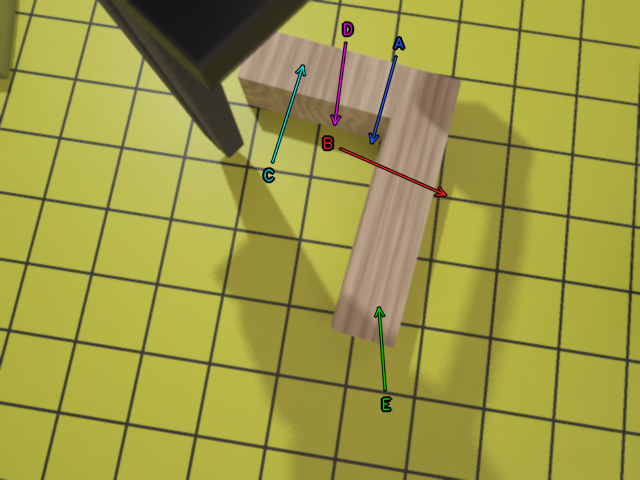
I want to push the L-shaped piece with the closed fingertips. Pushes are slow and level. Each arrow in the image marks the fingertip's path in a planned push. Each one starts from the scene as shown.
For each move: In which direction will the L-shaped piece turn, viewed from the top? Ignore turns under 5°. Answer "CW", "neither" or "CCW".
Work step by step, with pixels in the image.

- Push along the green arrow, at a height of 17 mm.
Center of mass: (366, 160)
Path: (385, 390) to (378, 308)
The line of the push goes through the center of mass.
That leaves almost no lever to turn it.
Answer: neither

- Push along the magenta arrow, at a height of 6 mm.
Center of mass: (366, 160)
Path: (345, 42) to (334, 124)
Looking along the push, its line passes 17 mm right of the center of mass.
Pushing on the right turns it counterclockwise.
Answer: CCW
